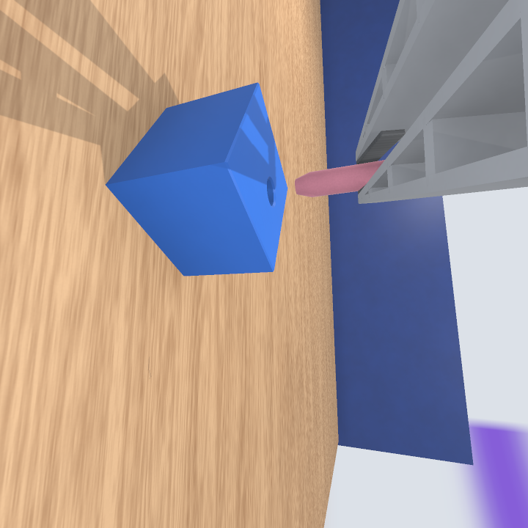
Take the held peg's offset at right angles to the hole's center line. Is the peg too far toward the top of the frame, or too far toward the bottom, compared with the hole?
Too far toward the top
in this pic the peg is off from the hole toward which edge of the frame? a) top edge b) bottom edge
a
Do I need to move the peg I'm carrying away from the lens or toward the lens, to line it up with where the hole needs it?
I need to move it toward the lens.
